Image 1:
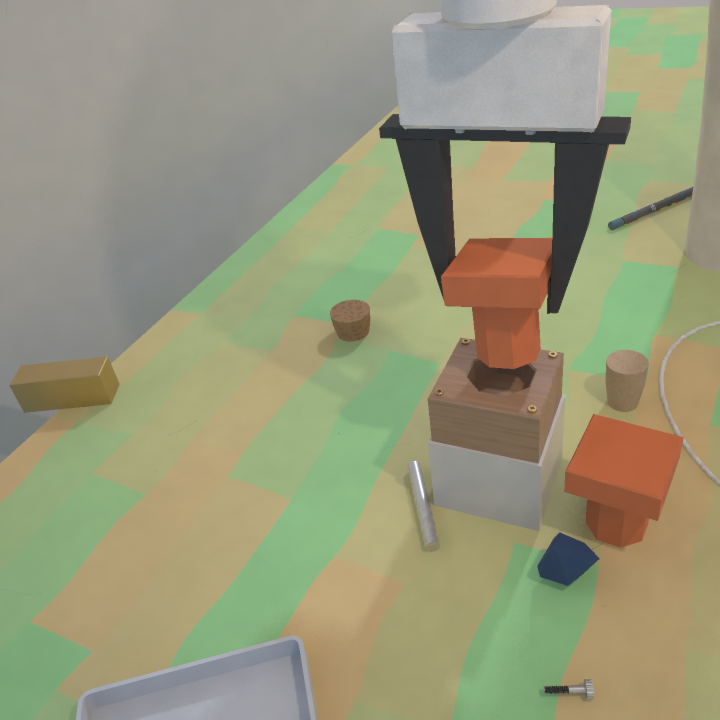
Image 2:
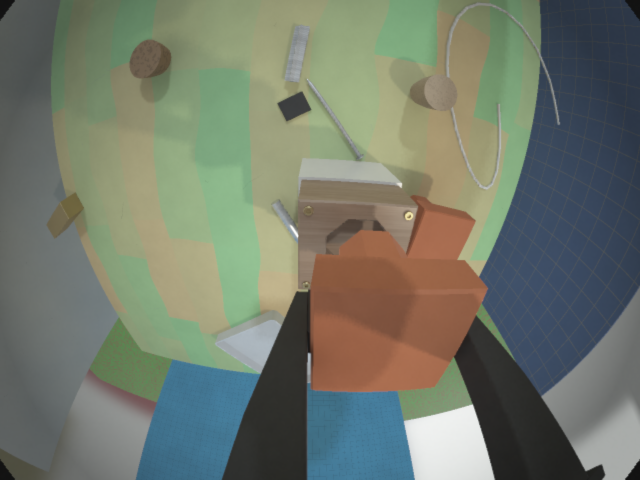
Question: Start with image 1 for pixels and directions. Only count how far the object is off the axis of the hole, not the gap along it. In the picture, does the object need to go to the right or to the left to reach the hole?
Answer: It needs to go to the left.
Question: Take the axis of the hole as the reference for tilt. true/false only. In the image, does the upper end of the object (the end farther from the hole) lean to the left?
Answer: true
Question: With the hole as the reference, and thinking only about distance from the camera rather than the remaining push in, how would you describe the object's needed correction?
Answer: Closer to the camera
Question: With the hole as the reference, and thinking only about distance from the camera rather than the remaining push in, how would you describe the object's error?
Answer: Further from the camera than the target
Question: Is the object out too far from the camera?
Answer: Yes
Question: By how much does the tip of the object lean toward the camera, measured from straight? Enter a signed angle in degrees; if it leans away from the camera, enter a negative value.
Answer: 8°
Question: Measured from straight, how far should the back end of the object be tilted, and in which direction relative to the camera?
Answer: 8°, toward the camera
